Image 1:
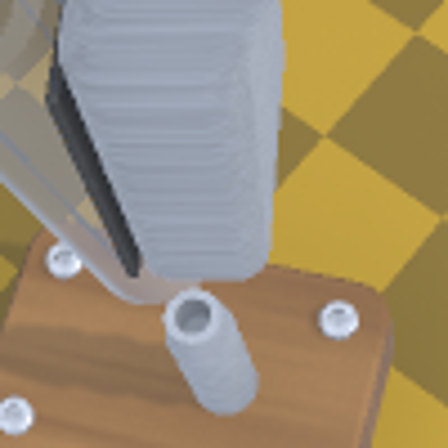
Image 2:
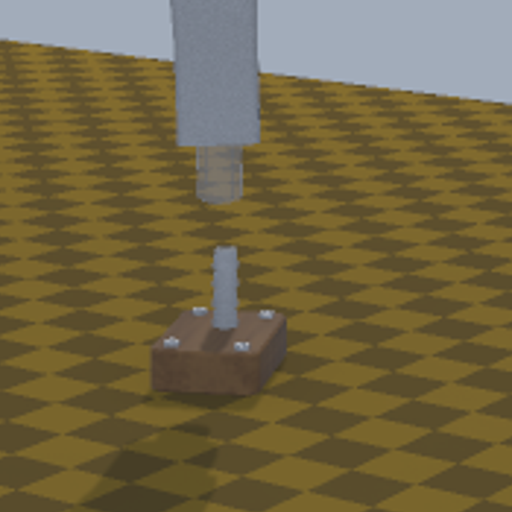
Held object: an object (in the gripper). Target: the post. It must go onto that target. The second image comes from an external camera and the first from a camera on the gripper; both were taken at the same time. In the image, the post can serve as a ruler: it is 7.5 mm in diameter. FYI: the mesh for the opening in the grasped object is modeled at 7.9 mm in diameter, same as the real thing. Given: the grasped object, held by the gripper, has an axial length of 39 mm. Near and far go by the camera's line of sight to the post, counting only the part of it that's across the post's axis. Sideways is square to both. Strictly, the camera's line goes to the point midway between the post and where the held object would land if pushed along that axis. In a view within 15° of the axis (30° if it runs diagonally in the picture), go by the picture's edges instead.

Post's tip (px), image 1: x=192, y=316
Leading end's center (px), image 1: x=158, y=241
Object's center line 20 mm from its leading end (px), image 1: x=71, y=141
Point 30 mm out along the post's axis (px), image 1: x=132, y=190
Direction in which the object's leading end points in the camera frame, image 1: [0.17, 0.46, 0.87]
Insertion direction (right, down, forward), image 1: [-0.01, 0.45, 0.89]
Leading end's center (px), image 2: x=219, y=195
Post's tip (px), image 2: x=225, y=248
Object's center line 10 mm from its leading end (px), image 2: x=219, y=162
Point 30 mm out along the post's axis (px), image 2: x=226, y=144
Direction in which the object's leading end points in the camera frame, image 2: [-0.02, 0.95, 0.31]
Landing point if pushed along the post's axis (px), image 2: x=219, y=249
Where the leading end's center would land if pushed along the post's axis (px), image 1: x=187, y=300
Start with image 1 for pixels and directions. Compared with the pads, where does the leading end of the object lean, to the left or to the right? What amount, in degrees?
10° right
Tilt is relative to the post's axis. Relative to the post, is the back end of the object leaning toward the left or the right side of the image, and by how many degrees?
Toward the left side, 9 degrees
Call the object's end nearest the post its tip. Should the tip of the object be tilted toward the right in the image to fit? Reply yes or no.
no
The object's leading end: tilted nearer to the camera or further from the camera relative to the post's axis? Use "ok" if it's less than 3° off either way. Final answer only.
Nearer
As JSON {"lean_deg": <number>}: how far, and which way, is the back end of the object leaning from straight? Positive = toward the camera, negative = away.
{"lean_deg": -6}
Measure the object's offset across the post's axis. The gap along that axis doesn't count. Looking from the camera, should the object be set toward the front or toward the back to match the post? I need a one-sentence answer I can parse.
It should be set toward the front.
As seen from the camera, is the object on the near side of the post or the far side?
far
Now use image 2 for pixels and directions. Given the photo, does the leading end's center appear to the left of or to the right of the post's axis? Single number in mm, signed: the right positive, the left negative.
-1.7
